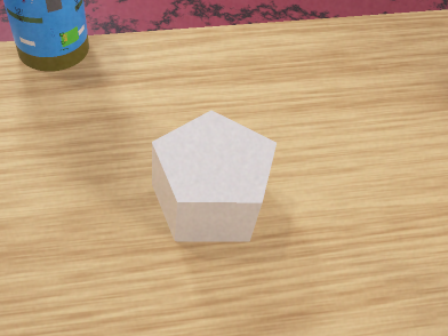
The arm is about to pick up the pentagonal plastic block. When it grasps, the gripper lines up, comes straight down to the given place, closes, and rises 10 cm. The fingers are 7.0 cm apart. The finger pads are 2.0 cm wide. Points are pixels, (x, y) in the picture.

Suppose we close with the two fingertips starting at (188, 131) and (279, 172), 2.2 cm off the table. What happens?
It's held firmly, and lifts cleanly.
